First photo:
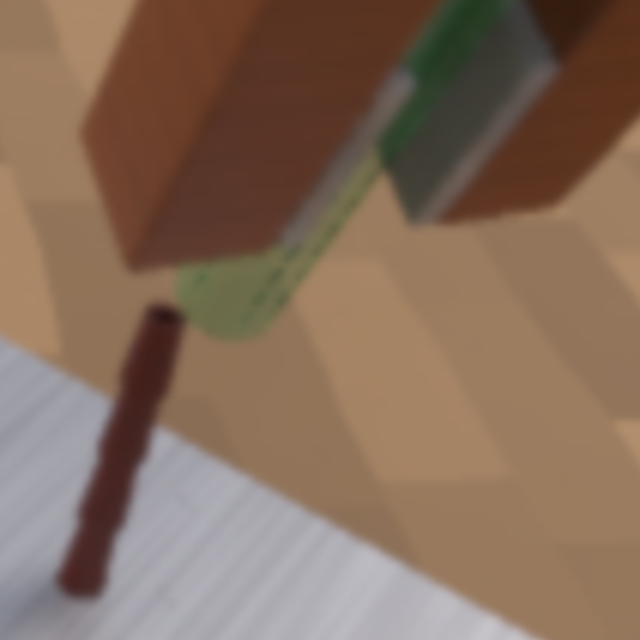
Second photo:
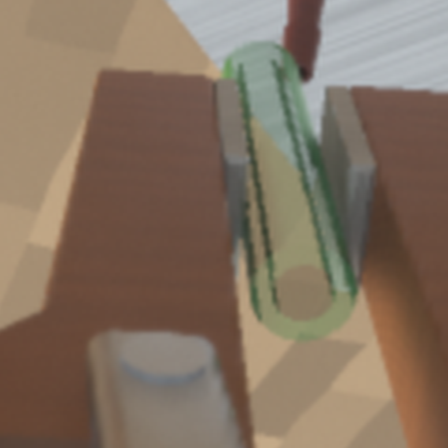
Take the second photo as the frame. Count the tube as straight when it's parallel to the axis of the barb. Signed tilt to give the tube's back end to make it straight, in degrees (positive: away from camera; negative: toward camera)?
+24°
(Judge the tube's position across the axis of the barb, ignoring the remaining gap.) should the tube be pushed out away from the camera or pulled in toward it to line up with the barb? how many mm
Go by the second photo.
pushed out away from the camera, 1.0 mm
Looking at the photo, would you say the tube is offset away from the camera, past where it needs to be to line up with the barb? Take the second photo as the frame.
No
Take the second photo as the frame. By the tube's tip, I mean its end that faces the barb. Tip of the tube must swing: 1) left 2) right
2
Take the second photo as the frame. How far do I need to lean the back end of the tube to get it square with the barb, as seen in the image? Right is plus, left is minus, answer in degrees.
-7°
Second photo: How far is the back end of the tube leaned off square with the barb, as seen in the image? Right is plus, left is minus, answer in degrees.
7°
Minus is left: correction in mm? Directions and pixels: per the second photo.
3.7 mm
